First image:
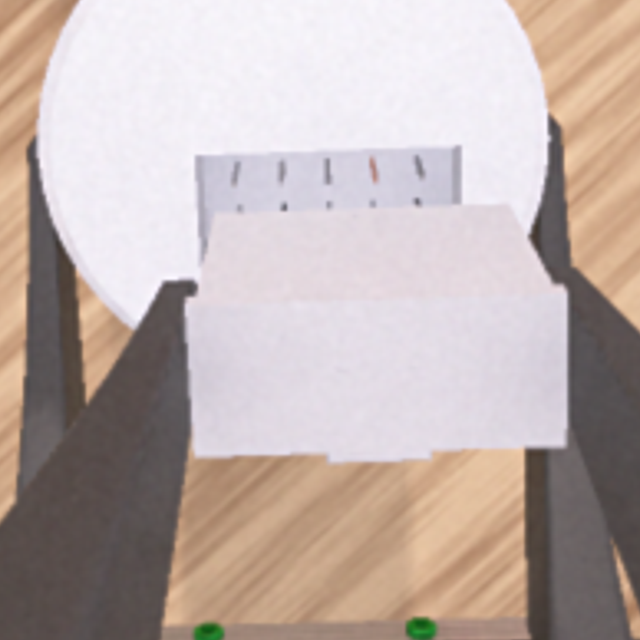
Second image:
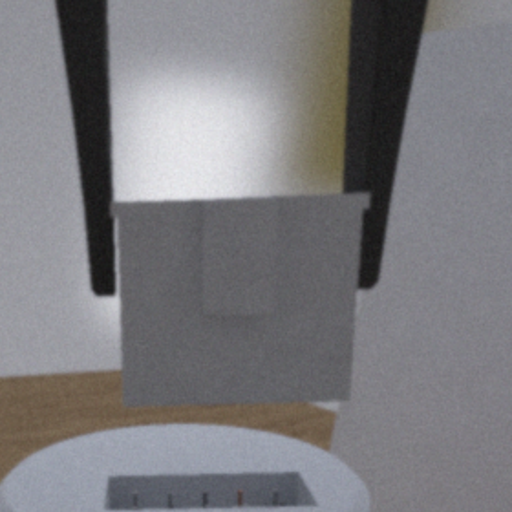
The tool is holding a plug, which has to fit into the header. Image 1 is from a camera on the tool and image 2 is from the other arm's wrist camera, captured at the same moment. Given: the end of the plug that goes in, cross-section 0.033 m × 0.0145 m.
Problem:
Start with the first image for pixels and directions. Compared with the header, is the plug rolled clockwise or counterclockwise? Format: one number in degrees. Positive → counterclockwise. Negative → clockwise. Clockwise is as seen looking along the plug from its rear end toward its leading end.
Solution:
0
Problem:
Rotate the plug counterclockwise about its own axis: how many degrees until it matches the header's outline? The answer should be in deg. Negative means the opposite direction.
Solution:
0
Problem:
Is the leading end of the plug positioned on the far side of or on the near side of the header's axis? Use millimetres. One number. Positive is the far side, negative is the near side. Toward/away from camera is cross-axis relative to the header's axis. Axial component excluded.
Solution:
+2
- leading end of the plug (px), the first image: (363, 268)
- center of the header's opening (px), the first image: (329, 207)
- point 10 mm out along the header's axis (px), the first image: (331, 232)
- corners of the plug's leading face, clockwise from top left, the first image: (214, 212), (509, 202), (509, 324), (221, 333)
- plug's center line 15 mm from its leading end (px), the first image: (369, 319)
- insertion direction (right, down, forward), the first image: [0.02, -0.22, 0.98]
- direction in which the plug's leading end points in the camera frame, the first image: [0.02, -0.22, 0.98]
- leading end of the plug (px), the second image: (230, 392)
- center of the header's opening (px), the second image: (206, 490)
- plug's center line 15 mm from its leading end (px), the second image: (231, 294)
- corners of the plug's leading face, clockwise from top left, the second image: (125, 384), (325, 378), (349, 401), (123, 407)
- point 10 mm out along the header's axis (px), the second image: (206, 432)
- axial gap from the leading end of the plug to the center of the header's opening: 17 mm
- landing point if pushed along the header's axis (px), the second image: (228, 494)
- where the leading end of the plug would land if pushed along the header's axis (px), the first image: (356, 222)
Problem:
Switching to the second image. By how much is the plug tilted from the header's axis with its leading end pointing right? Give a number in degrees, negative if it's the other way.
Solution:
0
